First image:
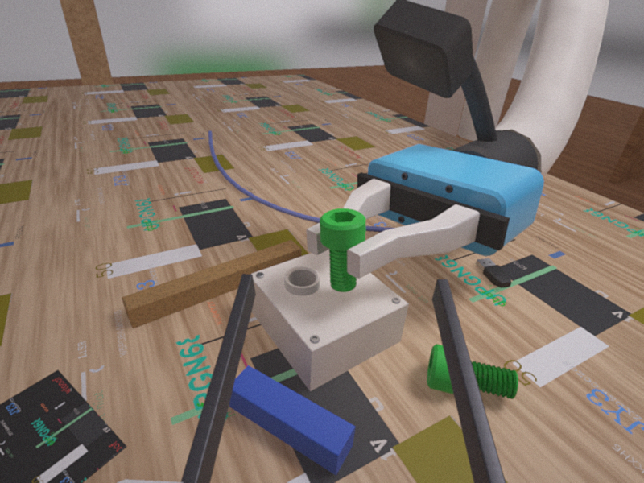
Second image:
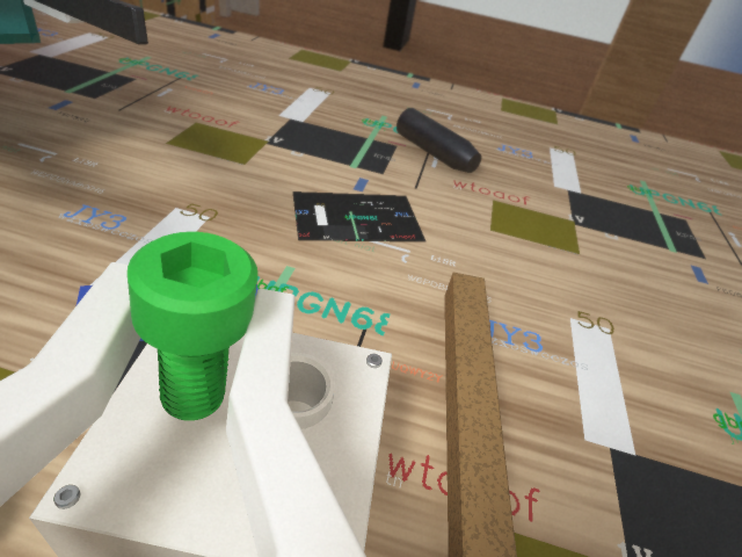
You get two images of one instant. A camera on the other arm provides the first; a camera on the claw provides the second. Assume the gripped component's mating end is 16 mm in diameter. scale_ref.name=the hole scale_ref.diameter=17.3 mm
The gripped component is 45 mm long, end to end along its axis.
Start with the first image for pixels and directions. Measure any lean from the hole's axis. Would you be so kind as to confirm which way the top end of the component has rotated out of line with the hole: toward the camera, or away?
Away
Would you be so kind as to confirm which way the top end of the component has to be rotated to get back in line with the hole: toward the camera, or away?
Toward
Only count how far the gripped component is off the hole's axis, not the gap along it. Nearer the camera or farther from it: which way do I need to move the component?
Farther from it.
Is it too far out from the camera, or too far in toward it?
Too far in toward the camera, 11.3 mm.
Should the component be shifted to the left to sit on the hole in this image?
Yes
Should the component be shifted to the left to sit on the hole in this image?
Yes
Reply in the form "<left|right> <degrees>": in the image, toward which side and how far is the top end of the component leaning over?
left 4
